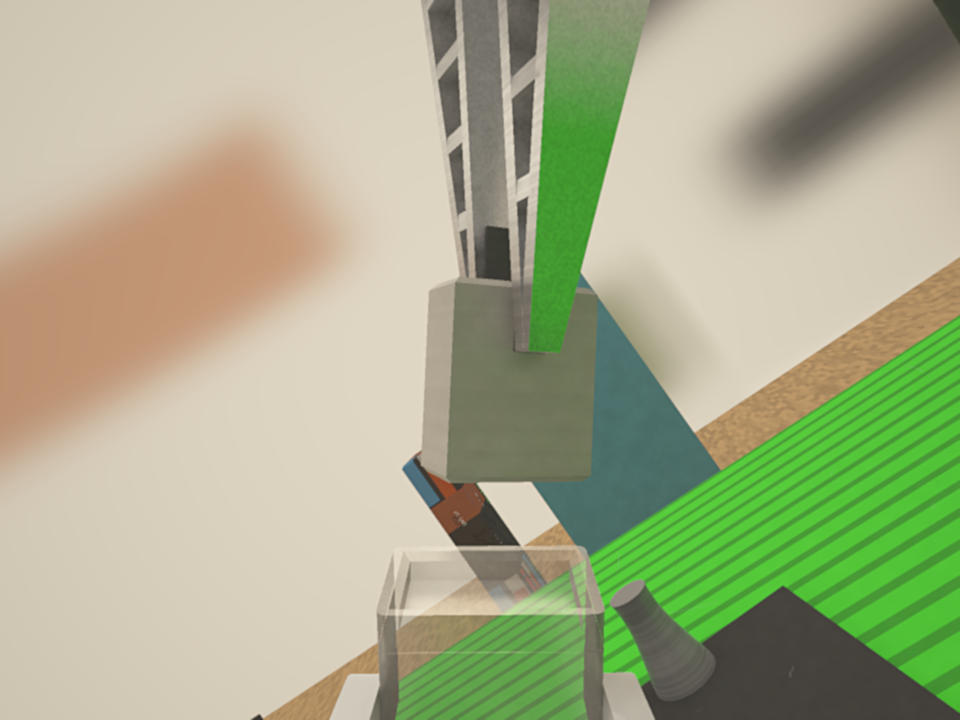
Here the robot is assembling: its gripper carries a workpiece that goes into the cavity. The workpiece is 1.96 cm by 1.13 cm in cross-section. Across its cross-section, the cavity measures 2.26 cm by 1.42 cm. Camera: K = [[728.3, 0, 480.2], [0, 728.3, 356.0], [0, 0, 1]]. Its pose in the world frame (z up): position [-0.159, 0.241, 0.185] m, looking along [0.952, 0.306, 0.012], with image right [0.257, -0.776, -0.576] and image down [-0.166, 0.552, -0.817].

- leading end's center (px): x=503, y=476
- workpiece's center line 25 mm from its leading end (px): x=511, y=288
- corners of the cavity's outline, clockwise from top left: x=410, y=554, x=569, y=553, x=582, y=603, x=398, y=604
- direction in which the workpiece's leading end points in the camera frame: [-0.04, 1.00, -0.02]
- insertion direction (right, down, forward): [0.01, 0.99, 0.17]
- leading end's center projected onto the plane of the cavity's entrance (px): x=504, y=568
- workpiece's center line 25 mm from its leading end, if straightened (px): x=502, y=287
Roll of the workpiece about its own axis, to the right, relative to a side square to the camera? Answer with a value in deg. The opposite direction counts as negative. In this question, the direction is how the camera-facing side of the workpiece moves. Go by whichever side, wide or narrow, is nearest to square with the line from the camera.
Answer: 23
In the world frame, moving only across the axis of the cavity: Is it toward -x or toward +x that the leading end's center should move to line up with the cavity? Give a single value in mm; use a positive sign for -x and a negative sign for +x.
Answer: 2.9
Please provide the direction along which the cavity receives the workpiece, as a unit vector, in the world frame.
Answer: [0.00, 0.59, -0.81]
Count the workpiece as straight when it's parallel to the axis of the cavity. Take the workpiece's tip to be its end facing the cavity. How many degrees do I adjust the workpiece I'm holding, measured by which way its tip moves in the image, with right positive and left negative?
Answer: 3°
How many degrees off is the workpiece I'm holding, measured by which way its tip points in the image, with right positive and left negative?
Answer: -3°
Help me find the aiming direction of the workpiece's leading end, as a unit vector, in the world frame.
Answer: [-0.20, 0.58, -0.79]
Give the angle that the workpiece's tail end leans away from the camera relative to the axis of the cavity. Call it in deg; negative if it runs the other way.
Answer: 11
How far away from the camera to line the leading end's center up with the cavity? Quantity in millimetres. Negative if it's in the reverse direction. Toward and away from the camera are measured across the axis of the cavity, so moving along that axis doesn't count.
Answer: -2.6
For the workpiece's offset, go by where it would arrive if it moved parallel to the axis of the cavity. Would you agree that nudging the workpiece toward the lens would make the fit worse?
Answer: No
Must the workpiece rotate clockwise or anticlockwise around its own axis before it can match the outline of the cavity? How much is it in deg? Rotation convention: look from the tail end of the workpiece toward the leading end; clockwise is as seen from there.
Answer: clockwise, 21 degrees
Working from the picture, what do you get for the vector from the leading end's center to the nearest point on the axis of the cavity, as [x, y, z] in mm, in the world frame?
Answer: [-2.9, 1.0, 0.7]
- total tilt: 12 degrees
